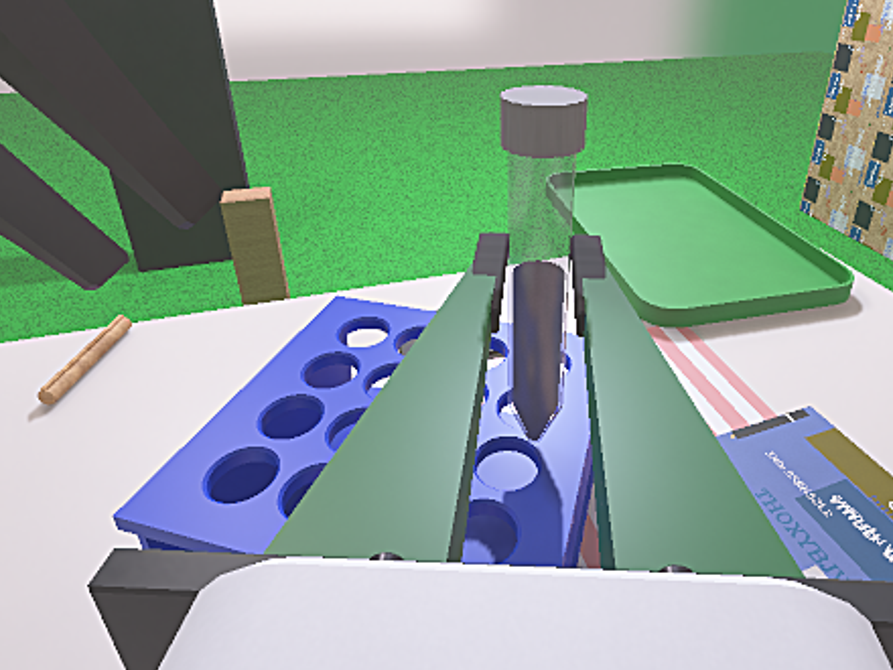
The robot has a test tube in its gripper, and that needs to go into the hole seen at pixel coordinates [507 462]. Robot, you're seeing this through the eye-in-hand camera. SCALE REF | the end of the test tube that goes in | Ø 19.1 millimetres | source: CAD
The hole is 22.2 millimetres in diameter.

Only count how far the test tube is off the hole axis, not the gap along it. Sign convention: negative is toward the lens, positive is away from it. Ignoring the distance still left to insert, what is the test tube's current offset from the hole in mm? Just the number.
8.5
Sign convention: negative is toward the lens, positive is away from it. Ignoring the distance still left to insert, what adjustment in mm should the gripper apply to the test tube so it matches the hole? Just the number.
-8.5
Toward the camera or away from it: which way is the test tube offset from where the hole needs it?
Away
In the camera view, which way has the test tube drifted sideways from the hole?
To the right
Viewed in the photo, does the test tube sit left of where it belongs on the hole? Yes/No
No
